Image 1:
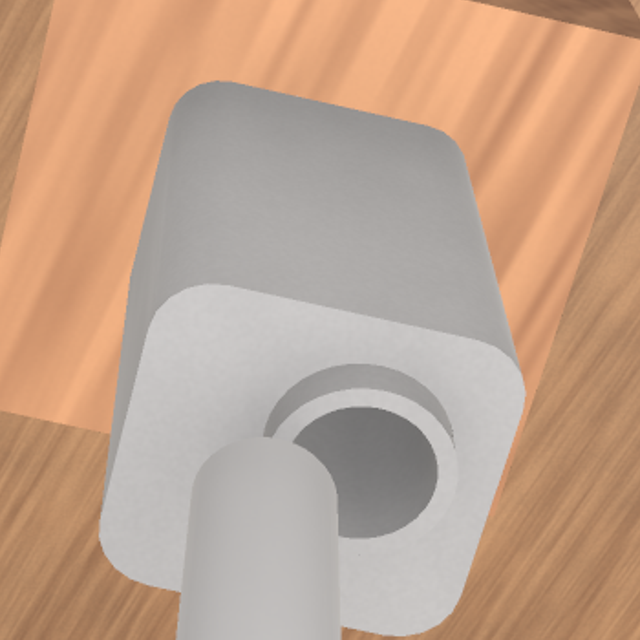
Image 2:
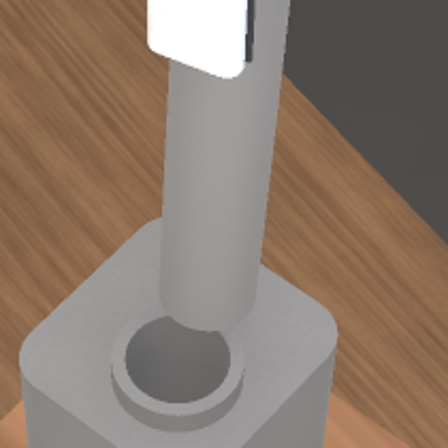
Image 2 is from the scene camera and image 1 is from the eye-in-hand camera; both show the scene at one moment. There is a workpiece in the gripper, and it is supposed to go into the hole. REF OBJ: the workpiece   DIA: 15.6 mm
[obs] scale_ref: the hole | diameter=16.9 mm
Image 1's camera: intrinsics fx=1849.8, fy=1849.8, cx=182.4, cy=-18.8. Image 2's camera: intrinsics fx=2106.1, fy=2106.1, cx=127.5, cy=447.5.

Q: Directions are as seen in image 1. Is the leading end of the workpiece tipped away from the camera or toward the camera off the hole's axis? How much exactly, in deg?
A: 1° away

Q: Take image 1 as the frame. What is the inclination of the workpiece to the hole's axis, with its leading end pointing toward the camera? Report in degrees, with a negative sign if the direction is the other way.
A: -1

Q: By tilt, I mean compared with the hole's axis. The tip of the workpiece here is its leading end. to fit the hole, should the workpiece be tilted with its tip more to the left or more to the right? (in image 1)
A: left

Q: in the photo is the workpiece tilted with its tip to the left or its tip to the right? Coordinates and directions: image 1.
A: right

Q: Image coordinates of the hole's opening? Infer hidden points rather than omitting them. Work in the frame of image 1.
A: (360, 473)

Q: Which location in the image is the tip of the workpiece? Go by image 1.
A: (264, 490)

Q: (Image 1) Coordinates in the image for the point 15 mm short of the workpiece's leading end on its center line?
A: (261, 576)

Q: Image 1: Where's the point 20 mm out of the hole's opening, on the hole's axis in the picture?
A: (372, 590)

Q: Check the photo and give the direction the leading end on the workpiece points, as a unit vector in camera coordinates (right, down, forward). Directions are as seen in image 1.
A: [0.06, -0.31, 0.95]

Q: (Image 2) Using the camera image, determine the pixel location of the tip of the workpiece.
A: (206, 298)

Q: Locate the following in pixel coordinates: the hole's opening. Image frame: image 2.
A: (177, 358)

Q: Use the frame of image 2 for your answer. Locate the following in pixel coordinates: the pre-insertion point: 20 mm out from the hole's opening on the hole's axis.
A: (178, 286)

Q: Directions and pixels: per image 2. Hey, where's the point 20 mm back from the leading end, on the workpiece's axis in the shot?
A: (213, 221)

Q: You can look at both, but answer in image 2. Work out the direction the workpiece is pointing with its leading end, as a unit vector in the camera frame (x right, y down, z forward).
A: [-0.02, 0.53, 0.85]

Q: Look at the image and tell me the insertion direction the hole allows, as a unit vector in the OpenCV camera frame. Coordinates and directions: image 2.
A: [0.01, 0.51, 0.86]

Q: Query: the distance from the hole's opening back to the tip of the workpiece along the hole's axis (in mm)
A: 3

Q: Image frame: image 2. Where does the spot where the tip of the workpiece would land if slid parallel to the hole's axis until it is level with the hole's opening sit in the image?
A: (206, 310)

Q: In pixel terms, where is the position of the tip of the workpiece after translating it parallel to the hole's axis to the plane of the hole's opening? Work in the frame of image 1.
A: (264, 472)
